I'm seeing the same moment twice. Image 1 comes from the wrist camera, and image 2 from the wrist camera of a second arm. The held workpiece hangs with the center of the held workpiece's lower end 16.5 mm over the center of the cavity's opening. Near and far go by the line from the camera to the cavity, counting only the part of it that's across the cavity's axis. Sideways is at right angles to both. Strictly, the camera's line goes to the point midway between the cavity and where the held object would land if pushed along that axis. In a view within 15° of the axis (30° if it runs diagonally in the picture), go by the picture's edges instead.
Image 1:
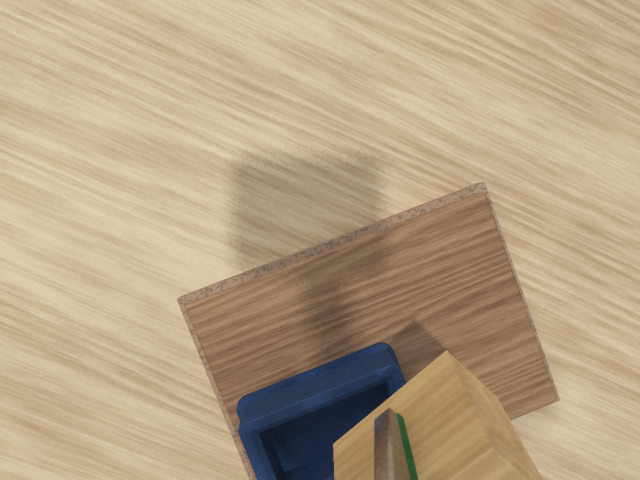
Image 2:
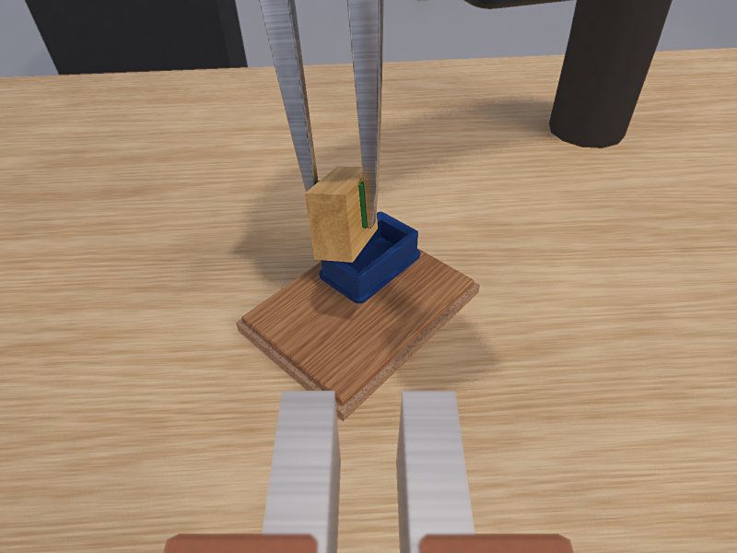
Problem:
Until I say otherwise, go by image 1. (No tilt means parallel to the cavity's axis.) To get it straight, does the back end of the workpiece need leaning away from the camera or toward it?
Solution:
Toward the camera
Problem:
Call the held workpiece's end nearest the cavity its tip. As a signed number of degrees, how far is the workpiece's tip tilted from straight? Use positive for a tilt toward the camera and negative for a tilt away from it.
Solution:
+13°
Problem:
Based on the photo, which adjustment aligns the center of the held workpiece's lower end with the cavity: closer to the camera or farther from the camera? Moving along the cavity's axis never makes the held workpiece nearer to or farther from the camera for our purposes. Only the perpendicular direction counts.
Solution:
Farther
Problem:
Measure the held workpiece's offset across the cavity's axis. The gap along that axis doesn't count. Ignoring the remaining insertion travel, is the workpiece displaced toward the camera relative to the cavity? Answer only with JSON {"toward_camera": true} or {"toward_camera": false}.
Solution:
{"toward_camera": true}
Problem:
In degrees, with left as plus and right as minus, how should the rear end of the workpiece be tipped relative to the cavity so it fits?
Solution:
-10°
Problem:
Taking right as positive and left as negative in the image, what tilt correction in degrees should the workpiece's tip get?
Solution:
-10°
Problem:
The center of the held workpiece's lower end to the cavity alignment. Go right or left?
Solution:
Left
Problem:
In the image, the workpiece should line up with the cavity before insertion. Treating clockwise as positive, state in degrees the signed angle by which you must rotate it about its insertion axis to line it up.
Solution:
+26°
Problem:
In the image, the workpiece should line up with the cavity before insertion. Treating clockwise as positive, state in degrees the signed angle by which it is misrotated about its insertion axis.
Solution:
-26°
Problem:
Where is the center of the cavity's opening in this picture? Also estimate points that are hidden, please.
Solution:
(335, 441)
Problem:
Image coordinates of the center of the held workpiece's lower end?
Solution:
(413, 420)
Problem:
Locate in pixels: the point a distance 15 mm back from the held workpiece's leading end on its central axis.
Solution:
(424, 462)
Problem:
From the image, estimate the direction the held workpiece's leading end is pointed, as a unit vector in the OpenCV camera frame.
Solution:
[0.00, -0.32, 0.95]
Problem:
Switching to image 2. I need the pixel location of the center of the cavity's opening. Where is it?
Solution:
(370, 241)
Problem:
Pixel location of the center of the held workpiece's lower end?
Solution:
(347, 243)
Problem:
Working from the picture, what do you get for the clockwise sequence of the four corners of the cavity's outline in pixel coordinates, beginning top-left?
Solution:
(331, 251), (380, 217), (407, 232), (358, 269)
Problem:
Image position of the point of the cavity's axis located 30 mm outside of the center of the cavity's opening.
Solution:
(368, 198)
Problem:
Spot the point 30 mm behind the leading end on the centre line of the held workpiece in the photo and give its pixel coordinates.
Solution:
(341, 188)
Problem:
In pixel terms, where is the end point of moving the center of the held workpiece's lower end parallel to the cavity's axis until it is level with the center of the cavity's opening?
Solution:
(349, 266)
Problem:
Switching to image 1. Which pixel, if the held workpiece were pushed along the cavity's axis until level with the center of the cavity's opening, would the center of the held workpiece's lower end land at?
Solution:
(398, 397)
